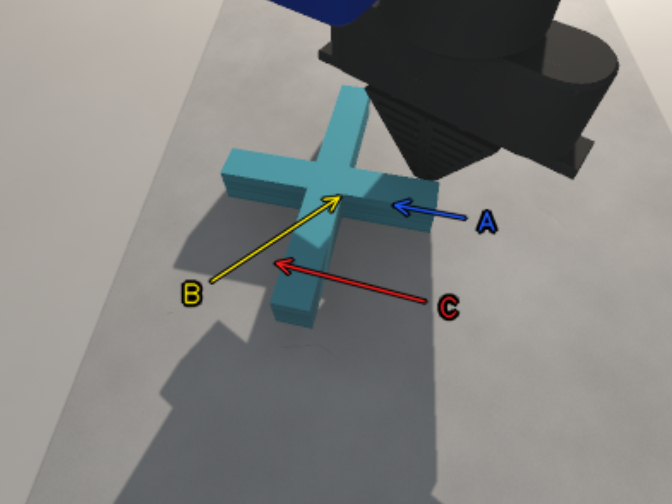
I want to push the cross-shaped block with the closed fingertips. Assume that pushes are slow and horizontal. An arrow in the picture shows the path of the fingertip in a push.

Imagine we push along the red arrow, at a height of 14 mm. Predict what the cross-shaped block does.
It slides, and turns clockwise by about 20° (seen from above).
